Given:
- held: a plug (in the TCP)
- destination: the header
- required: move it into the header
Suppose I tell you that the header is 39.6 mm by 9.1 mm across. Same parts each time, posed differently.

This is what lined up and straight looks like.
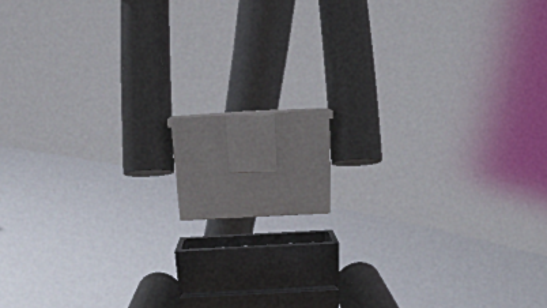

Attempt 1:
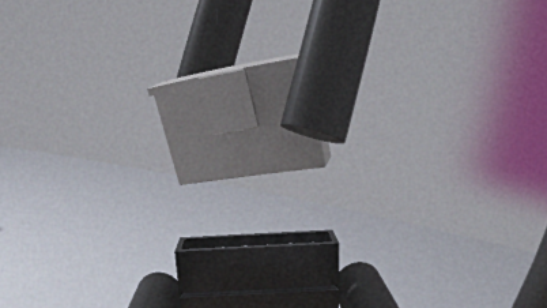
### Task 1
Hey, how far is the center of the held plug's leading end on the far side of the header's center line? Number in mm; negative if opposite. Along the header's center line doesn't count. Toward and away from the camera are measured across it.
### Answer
-3.3
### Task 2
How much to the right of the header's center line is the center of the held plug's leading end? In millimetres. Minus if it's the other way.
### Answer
+0.1
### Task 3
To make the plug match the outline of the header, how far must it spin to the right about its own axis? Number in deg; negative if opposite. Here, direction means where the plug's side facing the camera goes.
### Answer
+19
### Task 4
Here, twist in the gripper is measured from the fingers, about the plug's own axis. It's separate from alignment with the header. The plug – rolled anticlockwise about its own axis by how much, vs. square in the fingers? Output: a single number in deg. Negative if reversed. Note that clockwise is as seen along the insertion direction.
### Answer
+32
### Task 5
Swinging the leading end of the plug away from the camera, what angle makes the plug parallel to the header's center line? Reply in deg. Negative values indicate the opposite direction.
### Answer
-6
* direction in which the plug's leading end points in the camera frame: [0.23, 0.87, 0.43]
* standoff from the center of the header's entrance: 19.3 mm

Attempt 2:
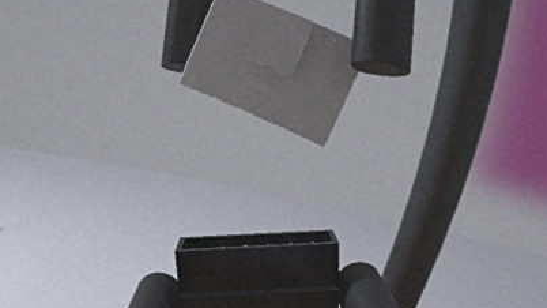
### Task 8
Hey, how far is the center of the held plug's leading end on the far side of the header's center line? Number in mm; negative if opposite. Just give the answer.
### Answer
-2.3
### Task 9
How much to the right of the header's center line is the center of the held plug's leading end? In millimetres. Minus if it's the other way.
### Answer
+0.6
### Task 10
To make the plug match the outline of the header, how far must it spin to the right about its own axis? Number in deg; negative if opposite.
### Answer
+11
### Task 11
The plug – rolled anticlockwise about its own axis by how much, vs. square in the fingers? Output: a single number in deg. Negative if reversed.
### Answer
+22
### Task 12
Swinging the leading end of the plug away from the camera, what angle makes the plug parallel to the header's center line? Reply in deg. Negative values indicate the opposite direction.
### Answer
0
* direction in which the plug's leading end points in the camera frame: [-0.39, 0.86, 0.32]
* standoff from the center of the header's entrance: 33.6 mm

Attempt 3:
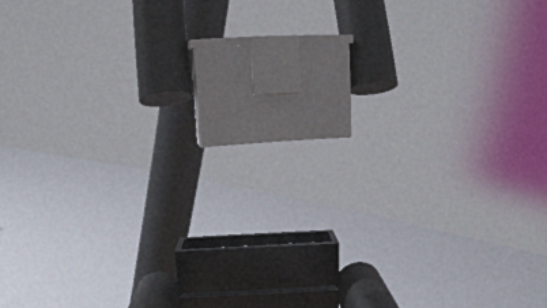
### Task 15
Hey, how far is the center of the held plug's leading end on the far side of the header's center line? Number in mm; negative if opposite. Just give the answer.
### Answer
+1.0
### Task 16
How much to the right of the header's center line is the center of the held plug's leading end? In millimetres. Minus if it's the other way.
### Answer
+6.0
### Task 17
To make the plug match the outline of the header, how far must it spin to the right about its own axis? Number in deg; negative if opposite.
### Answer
-10
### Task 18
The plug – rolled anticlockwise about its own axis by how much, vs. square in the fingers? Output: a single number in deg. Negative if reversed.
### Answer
0
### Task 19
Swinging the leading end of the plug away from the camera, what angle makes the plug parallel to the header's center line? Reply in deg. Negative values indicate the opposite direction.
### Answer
0
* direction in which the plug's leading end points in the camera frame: [0.05, 0.93, 0.35]
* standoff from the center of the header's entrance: 26.4 mm

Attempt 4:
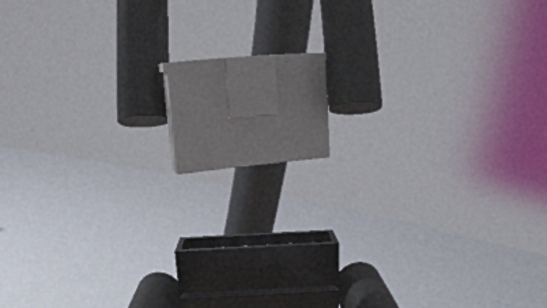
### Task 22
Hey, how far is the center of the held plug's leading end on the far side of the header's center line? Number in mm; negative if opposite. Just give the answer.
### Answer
-3.8
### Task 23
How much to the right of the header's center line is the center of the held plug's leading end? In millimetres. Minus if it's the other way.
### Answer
-0.2
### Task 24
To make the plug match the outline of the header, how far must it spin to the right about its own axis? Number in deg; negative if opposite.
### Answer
-15
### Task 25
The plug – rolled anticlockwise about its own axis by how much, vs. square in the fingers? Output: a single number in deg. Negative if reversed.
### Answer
+18
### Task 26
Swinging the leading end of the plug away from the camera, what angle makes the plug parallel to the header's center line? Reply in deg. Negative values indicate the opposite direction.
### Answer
0
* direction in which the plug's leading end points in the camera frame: [0.07, 0.93, 0.36]
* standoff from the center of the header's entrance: 21.5 mm

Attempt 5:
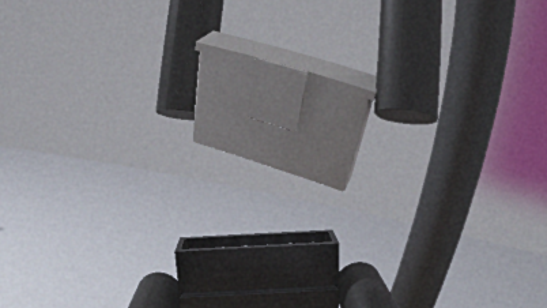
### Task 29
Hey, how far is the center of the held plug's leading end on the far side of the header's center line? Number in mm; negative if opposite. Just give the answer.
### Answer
-7.3
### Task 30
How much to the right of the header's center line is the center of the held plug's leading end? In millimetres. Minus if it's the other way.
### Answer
+4.8
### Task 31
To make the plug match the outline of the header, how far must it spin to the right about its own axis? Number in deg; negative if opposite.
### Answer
+22
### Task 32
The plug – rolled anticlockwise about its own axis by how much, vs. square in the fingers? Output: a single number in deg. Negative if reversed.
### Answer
+5
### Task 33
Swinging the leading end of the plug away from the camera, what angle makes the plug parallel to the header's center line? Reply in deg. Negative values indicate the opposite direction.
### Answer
-24
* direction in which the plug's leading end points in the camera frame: [-0.12, 0.71, 0.69]
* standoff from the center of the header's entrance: 23.1 mm

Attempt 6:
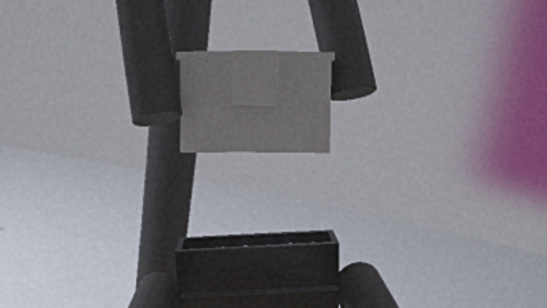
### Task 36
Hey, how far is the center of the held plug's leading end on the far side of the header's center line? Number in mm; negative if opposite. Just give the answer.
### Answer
+5.8
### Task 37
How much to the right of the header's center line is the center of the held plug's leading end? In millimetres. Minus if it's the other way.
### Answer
+0.8
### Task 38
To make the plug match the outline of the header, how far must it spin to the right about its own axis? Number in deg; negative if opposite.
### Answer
0
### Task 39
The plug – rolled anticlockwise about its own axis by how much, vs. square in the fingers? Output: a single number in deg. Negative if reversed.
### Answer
-11
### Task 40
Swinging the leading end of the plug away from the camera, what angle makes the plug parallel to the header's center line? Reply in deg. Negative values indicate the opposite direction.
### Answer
+5
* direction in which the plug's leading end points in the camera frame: [0.00, 0.96, 0.26]
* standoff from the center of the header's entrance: 22.8 mm

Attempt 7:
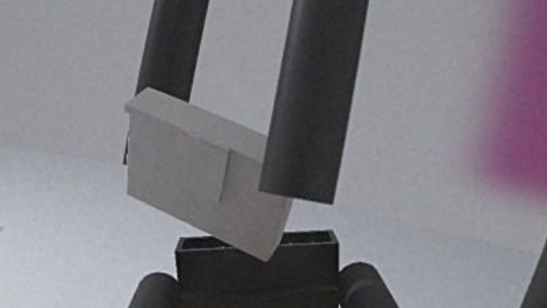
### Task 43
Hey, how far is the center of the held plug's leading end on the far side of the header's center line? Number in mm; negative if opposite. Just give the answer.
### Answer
-11.0
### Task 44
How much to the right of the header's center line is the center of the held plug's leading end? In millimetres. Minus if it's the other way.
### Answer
-13.5
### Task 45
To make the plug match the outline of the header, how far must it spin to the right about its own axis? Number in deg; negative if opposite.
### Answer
+24
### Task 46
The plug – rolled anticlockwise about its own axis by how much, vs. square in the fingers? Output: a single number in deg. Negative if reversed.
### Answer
+23
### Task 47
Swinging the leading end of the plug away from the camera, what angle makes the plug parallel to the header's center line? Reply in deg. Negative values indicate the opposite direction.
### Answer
-29
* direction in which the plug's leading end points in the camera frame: [-0.17, 0.64, 0.75]
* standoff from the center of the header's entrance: 10.4 mm
